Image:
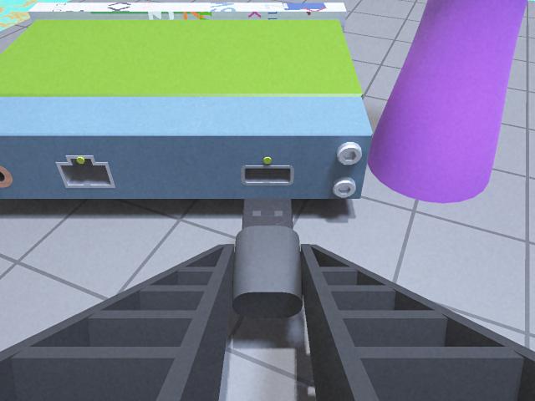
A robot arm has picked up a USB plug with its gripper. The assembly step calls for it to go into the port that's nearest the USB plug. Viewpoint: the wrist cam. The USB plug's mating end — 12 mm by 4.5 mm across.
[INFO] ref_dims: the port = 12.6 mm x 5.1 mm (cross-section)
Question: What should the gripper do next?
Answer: It's lined up and straight, so guide it straight in.
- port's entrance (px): (267, 175)
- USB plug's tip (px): (267, 204)
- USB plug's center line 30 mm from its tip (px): (267, 303)
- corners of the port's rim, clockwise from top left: (244, 168), (290, 168), (290, 182), (244, 182)
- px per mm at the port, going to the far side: 2.8
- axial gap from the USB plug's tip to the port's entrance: 12 mm
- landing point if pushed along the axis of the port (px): (267, 175)
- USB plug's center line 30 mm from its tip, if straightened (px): (267, 303)
